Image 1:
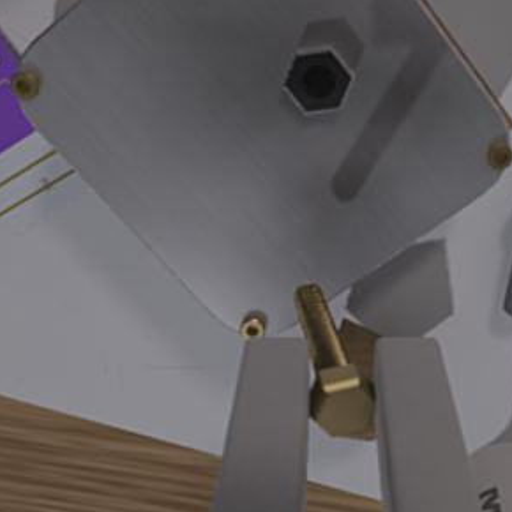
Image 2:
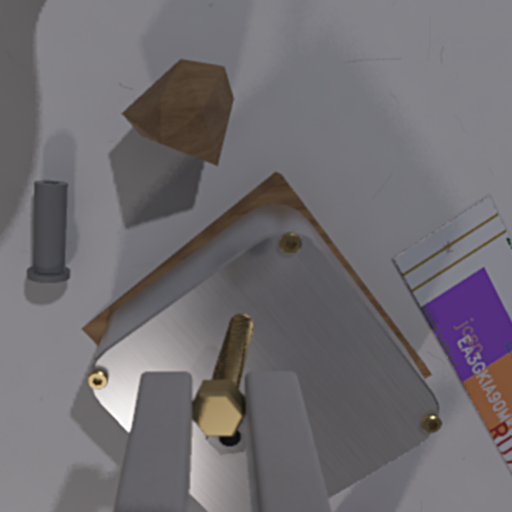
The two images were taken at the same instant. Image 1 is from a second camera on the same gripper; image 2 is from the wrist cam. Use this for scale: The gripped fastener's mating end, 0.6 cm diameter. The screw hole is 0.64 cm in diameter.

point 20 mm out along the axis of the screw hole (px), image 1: (316, 108)
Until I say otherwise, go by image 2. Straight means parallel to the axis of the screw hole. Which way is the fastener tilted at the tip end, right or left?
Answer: Right
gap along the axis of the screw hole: 9.5 mm
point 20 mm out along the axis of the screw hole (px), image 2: (232, 490)
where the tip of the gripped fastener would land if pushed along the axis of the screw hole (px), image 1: (309, 272)
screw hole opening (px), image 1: (318, 82)
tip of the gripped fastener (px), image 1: (308, 295)
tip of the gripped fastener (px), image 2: (241, 324)
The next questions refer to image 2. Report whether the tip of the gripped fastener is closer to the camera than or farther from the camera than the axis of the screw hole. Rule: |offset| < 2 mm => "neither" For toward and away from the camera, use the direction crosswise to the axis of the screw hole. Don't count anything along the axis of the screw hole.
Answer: closer
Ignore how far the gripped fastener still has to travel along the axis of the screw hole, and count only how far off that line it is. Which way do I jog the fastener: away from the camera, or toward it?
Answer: away
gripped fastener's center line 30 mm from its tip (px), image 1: (338, 388)
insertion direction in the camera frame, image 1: [0.00, -0.33, 0.94]
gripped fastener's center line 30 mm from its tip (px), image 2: (221, 397)
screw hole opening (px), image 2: (229, 437)
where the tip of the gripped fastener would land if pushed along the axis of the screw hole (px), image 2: (239, 306)
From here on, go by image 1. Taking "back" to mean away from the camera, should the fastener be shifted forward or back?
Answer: forward
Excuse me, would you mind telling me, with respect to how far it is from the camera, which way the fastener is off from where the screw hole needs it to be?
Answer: Too far from the camera
